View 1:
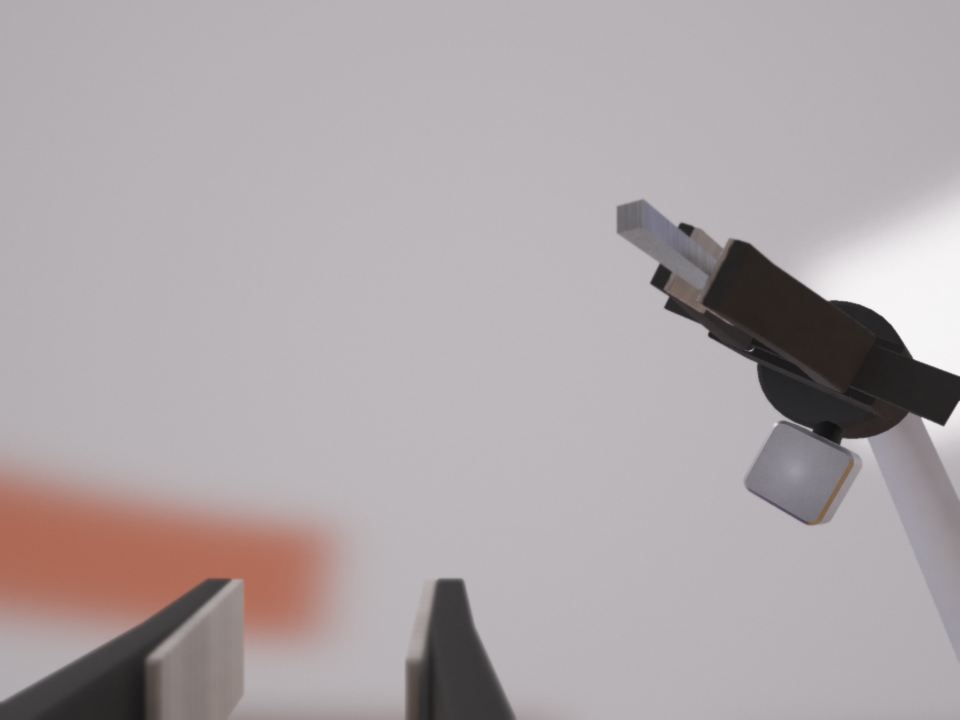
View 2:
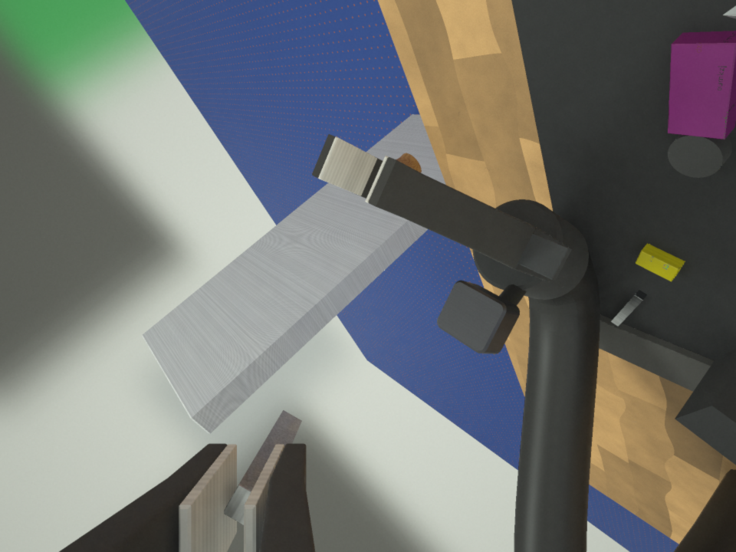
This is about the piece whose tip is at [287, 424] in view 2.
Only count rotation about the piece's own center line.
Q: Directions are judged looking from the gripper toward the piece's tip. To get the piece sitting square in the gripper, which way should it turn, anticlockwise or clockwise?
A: Anticlockwise
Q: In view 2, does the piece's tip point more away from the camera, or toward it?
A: Away
